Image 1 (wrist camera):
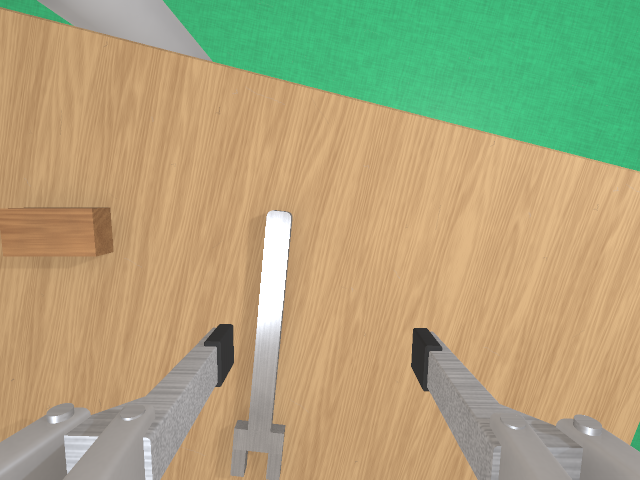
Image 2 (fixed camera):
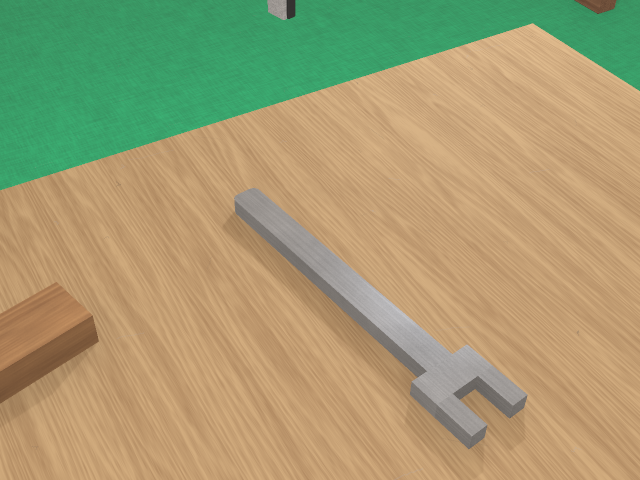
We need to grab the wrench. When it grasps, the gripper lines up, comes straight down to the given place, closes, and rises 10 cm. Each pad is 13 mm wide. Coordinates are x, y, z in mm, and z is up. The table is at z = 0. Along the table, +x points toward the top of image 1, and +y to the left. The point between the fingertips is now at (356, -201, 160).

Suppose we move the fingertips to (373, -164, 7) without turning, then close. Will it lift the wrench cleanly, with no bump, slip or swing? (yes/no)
no

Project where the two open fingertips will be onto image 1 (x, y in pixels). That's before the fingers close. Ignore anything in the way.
(237, 242) and (318, 243)

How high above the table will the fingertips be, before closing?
7 mm

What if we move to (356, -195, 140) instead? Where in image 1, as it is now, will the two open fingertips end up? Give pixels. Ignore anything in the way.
(232, 324) and (385, 327)

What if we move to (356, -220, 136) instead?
(291, 321) and (441, 324)

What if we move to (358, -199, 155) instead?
(232, 332) and (403, 336)

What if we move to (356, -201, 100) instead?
(262, 296) and (383, 299)
